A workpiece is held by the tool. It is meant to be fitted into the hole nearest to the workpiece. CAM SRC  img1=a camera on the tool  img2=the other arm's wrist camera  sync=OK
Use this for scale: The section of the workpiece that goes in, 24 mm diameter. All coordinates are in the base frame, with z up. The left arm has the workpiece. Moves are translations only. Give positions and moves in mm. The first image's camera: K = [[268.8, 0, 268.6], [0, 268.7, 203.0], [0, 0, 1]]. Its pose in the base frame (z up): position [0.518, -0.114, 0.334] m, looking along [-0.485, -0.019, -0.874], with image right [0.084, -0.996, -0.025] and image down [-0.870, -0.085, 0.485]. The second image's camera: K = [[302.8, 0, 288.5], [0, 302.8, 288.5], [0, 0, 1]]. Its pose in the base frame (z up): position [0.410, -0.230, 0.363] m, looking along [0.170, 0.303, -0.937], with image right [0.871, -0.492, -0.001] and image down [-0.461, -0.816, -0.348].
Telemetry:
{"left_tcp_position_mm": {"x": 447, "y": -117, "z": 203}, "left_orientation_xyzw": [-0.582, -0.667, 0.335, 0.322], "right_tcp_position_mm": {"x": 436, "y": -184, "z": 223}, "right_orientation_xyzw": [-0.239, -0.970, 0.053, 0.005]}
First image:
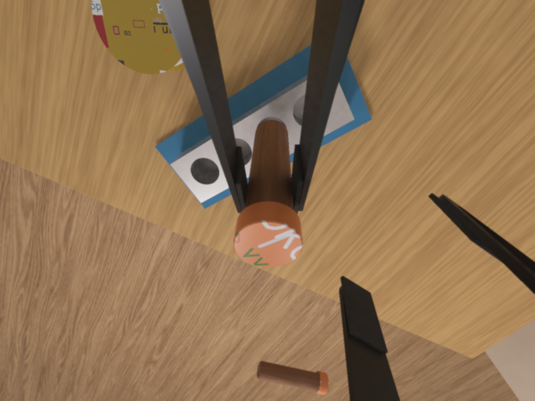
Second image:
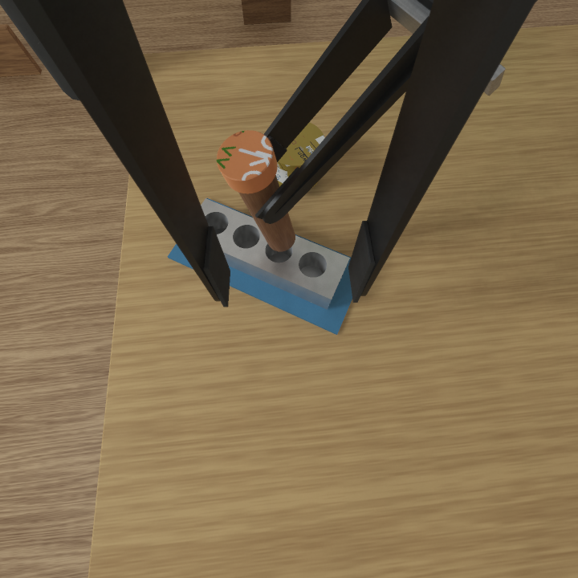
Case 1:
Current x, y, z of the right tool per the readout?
{"x": 436, "y": -184, "z": 223}
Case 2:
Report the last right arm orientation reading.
[-0.239, -0.970, 0.053, 0.005]
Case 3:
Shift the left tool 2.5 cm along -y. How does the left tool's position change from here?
{"x": 0, "y": -25, "z": 0}
